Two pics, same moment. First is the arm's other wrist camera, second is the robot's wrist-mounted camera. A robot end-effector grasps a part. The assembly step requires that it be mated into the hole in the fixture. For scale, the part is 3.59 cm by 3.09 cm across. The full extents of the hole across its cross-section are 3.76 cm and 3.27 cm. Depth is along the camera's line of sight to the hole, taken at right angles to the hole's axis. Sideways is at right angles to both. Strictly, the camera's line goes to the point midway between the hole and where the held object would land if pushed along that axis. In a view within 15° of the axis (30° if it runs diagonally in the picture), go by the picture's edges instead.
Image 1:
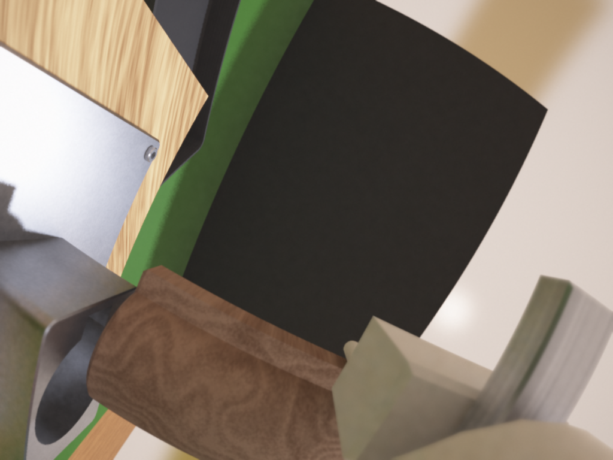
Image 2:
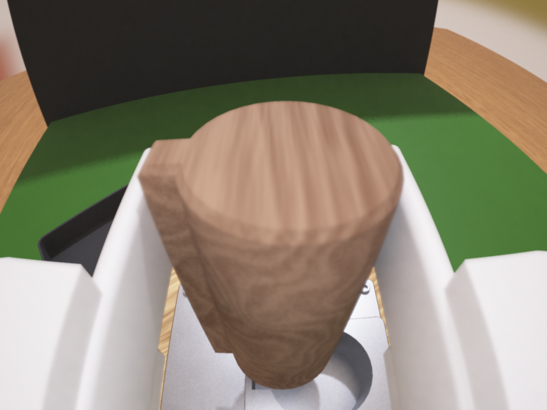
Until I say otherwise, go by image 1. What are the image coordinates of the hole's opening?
[77, 387]
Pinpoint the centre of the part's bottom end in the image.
[120, 340]
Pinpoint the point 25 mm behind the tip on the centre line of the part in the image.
[214, 394]
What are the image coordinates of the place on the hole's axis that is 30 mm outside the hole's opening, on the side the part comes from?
[193, 456]
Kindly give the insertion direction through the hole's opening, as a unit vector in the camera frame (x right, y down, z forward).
[-0.89, -0.46, -0.03]
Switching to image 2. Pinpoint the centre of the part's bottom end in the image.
[282, 342]
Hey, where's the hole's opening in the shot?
[321, 372]
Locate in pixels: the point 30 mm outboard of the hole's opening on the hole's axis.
[338, 339]
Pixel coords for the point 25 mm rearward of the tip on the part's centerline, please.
[284, 307]
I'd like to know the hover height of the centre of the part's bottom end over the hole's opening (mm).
3.1
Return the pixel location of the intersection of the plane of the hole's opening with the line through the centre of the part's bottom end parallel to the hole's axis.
[282, 346]
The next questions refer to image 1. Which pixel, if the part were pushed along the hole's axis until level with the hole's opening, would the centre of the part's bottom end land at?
[110, 334]
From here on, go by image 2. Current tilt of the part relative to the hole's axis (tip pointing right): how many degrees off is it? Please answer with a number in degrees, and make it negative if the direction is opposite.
0
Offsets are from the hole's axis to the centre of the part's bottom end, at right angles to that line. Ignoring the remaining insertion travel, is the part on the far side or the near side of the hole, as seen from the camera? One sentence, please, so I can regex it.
It is on the far side.
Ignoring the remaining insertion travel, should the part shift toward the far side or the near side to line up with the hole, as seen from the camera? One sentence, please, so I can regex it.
It should shift toward the near side.
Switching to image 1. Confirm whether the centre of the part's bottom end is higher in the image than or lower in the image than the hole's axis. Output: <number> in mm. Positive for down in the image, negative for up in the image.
-15.3
